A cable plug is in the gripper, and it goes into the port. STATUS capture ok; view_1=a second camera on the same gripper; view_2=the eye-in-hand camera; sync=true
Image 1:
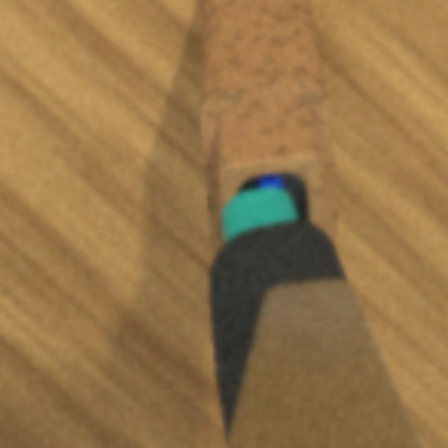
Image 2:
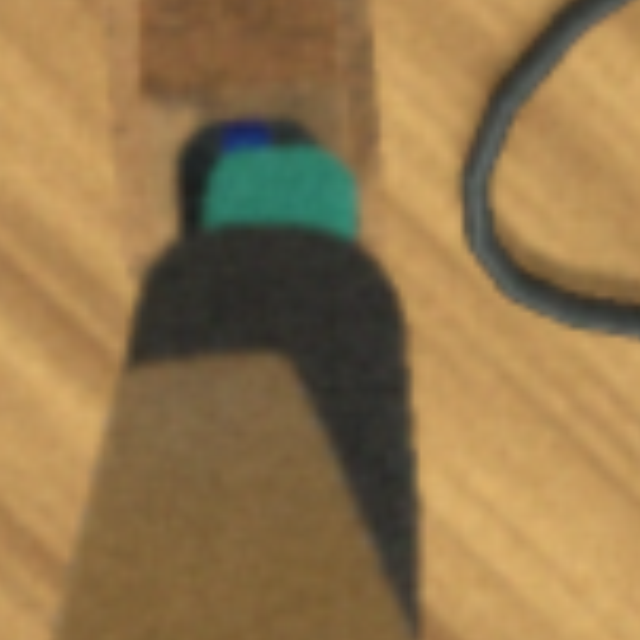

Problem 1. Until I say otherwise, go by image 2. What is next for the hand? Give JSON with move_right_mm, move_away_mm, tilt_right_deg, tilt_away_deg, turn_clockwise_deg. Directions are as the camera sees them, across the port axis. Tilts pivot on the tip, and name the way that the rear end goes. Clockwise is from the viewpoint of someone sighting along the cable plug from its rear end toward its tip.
{"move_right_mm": -1.5, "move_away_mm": 0.0, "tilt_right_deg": 7, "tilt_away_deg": 0, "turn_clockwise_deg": 0}

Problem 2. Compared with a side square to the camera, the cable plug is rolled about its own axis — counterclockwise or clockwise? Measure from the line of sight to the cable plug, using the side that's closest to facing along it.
Counterclockwise
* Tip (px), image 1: [260, 248]
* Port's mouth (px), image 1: [274, 232]
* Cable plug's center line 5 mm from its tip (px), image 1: [268, 282]
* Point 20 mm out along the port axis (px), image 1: [287, 393]
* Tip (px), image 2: [289, 267]
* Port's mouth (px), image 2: [254, 241]
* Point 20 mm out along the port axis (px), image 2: [281, 575]
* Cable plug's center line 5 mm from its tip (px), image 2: [282, 342]
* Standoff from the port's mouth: 0.0020 m
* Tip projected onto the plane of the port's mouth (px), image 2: [286, 239]
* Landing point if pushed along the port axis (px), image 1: [259, 234]
